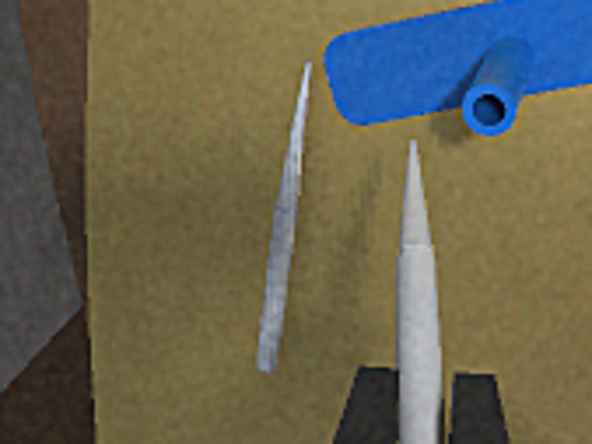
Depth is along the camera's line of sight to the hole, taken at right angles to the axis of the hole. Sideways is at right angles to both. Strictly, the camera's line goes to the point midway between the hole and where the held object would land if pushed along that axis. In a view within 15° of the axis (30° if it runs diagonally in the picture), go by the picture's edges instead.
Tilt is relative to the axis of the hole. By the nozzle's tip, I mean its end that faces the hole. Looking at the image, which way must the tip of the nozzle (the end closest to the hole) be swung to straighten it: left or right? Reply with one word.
right

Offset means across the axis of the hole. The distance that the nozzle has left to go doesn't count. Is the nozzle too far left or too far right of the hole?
left

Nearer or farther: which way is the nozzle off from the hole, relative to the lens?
Farther

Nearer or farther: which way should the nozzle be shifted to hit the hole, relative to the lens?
Nearer

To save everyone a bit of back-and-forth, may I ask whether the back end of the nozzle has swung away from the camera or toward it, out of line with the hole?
Away

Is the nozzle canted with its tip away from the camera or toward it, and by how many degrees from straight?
Tip toward the camera, 2°
